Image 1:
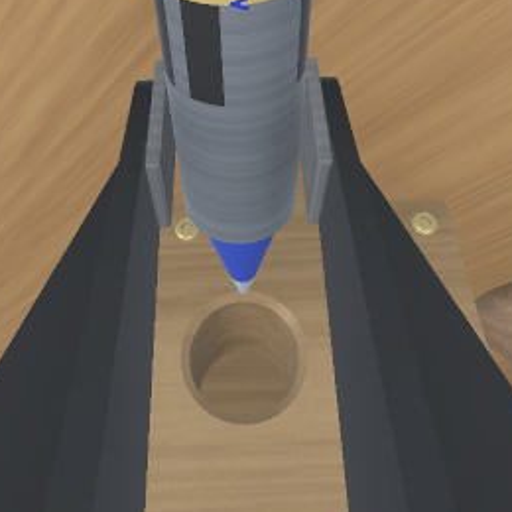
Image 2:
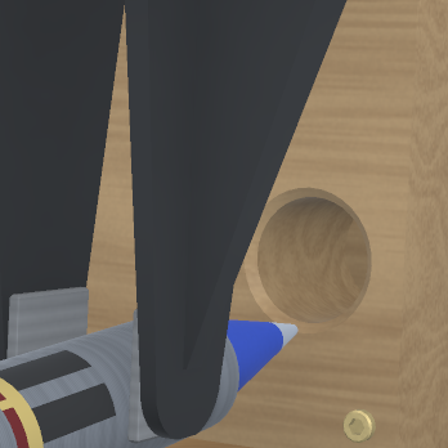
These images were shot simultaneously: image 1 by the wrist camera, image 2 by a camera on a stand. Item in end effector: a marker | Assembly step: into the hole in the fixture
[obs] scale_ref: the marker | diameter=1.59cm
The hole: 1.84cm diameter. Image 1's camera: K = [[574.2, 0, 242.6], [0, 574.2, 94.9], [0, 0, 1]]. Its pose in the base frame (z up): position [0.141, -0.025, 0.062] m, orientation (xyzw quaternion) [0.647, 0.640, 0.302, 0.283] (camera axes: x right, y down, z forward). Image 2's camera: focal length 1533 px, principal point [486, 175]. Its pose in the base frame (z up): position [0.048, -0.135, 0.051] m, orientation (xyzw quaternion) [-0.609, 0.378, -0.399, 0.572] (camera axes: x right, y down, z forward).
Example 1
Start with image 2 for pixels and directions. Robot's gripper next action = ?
Swing the marker's tail end 5° up in the image, pivoting on its leading end. Shift the marker 9.6 mm up in the image and 2.3 mm towards the camera. Then push it straight in.
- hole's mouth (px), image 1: [244, 353]
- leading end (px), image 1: [243, 289]
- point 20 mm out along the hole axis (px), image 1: [244, 307]
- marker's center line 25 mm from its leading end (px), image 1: [240, 204]
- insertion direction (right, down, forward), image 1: [0.00, 0.66, 0.75]
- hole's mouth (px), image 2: [306, 260]
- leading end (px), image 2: [293, 329]
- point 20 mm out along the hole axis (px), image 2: [231, 268]
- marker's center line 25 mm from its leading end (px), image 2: [196, 365]
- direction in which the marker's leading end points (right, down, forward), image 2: [0.38, -0.09, 0.92]
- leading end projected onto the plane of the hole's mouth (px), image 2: [302, 327]
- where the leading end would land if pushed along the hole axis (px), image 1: [243, 295]

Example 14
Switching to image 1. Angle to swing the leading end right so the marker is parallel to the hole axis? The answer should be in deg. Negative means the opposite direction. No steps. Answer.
-1
